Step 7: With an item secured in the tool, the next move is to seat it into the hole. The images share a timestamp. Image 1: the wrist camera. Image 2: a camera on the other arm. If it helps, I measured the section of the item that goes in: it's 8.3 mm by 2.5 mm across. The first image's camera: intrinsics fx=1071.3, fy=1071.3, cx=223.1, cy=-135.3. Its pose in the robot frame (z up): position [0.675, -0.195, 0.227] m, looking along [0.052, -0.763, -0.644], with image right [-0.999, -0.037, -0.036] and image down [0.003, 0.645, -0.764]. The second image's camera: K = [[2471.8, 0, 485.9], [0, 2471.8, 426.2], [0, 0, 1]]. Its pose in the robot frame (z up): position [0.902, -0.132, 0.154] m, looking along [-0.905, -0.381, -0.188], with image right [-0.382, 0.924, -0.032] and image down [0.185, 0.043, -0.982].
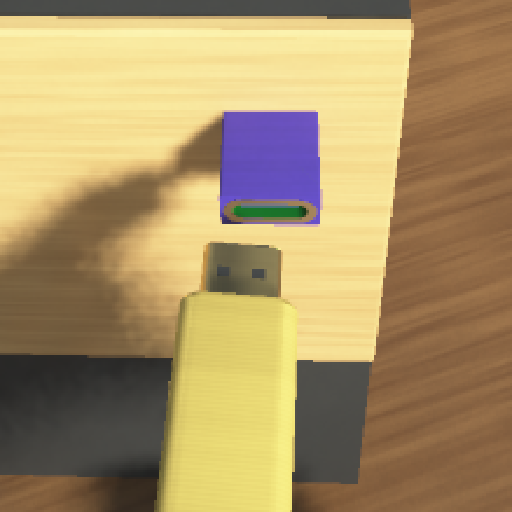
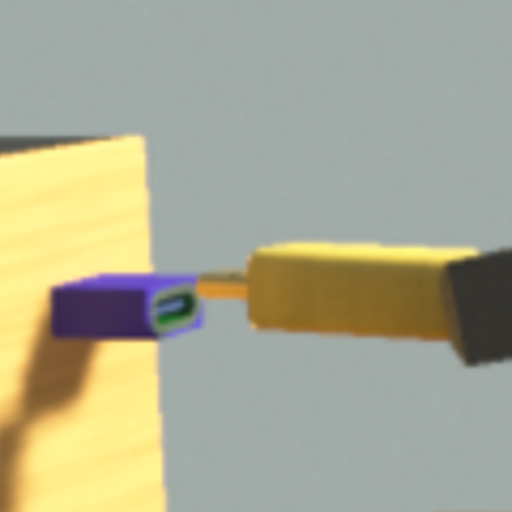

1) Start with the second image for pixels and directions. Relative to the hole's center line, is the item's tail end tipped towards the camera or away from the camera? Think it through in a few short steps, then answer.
If it were straight, the item would be seen about 61° from end-on
It's seen about 59° from end-on
Its tail end leans 61 - 59 = 2° towards the camera, so its tip points away from the camera
Answer: Towards
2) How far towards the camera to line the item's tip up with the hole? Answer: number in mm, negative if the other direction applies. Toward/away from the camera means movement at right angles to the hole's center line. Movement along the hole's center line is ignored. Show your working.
The second image: tip at (215, 282), hole at (175, 308)
The first image: tip at (243, 248), hole at (270, 211)
Let g be the gap along the axis, d the offset away from the second image's camera, and s the offset downward in the second image
s ≈ -2.8 mm
In the second image it looks 4.1 mm out along the axis: 0.87 g + 0.49 d = 4.1
In the first image it looks -2.9 mm across the axis (right is positive): 0.99 d - 0.14 s = -2.9
Solving: g = 6.6 mm, d = -3.3 mm
Answer: -3.3
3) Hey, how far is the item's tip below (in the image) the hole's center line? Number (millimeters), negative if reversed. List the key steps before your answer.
Tip at (215, 282), hole at (175, 308)
Gap along the axis ≈ 6.5 mm
Pushed straight in, it lands at (160, 281)
Its miss has a component of 26.3 px up in the image
Scale that way ≈ 9.54 px/mm
Offset = 26.3 / 9.54 = 2.8 mm
Answer: -2.8
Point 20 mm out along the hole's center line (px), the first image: (269, 391)
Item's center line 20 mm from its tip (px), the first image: (228, 448)
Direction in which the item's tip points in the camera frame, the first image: [0.08, -0.66, 0.75]
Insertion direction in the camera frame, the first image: [0.04, -0.65, 0.76]
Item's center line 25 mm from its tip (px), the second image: (432, 294)
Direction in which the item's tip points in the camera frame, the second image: [-0.91, -0.07, 0.42]
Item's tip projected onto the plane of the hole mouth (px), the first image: (244, 194)
